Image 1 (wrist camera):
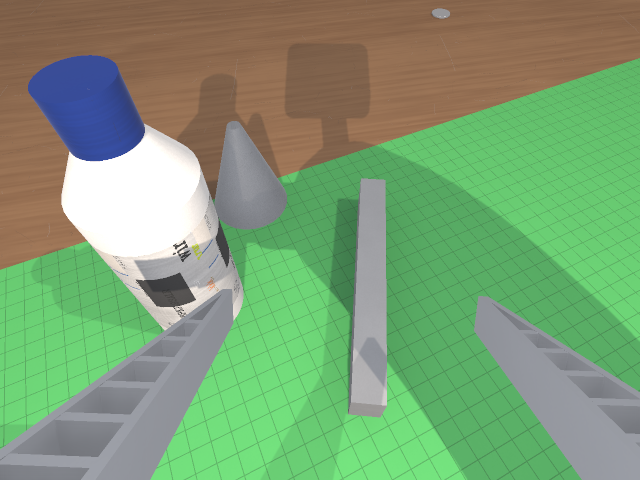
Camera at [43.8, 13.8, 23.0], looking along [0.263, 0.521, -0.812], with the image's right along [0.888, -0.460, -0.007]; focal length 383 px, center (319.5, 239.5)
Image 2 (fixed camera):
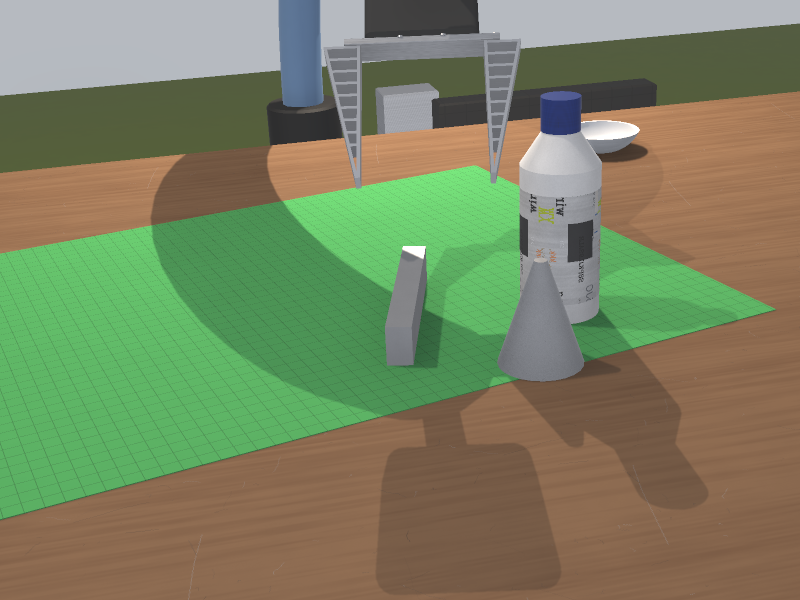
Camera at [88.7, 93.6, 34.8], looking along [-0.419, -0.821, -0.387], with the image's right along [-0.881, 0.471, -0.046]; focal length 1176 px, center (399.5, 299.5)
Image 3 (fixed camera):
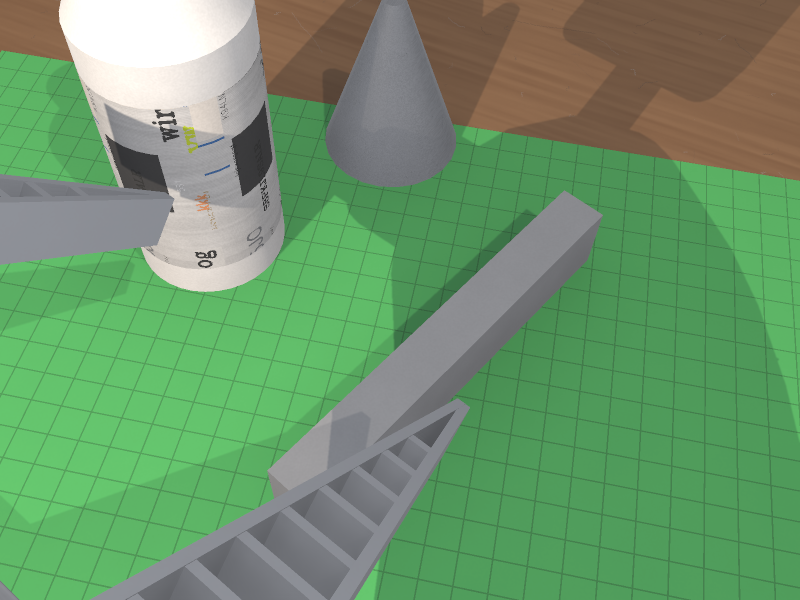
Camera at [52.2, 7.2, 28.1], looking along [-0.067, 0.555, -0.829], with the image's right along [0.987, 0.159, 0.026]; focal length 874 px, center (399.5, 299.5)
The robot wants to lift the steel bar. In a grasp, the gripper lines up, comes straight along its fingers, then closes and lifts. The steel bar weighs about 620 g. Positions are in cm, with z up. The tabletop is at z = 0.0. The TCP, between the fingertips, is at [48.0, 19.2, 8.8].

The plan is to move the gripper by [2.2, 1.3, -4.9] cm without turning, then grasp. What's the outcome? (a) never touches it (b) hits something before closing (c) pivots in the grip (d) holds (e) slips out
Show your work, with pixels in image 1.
Open fingertips: [279, 310] and [462, 315]
Their height above the table: 4.0 cm
Way in: clear.
Between the pads: nothing. They close 0.7 cm to the side of it.
Answer: a
